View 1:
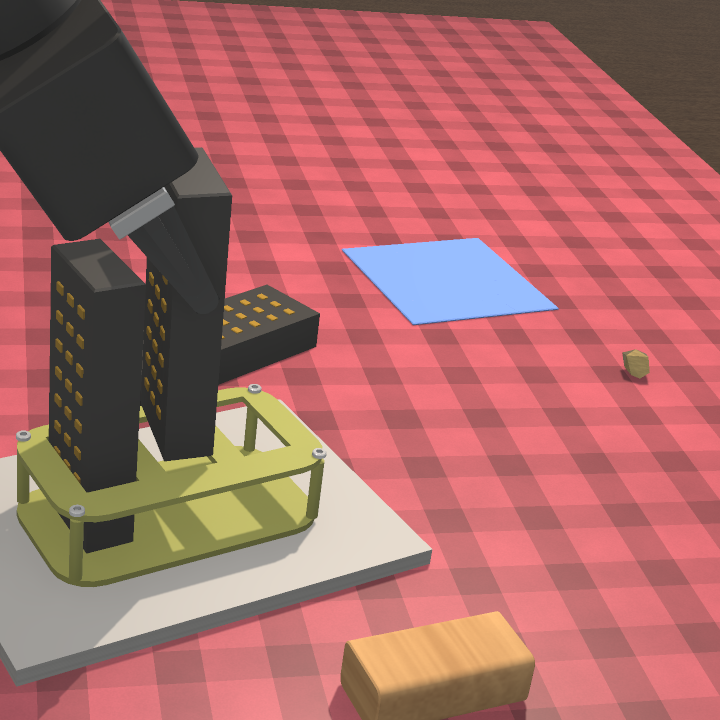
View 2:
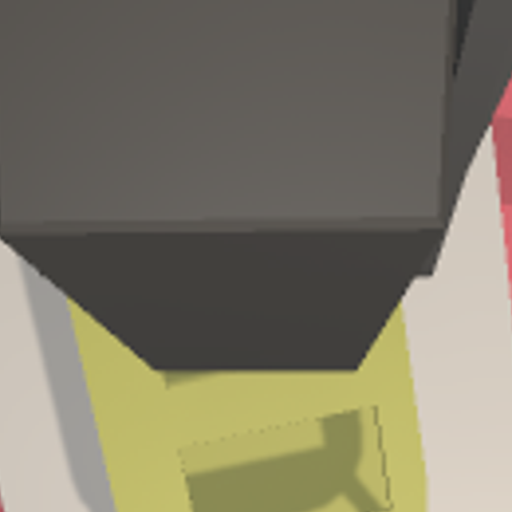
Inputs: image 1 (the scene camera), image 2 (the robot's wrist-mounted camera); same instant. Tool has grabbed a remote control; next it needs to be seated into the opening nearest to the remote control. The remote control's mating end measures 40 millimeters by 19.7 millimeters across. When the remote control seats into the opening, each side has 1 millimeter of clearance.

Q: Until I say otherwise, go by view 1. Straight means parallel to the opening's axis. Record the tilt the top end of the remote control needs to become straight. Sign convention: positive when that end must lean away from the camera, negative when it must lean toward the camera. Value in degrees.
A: 3°
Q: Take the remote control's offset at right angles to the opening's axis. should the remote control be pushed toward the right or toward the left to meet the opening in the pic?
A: toward the left
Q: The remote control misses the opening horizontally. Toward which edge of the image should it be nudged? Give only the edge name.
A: left
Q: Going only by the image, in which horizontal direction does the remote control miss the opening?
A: Rightward
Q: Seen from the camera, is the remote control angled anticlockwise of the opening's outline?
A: No
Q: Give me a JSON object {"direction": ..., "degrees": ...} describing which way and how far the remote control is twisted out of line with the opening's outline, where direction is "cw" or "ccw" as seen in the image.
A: {"direction": "cw", "degrees": 12}
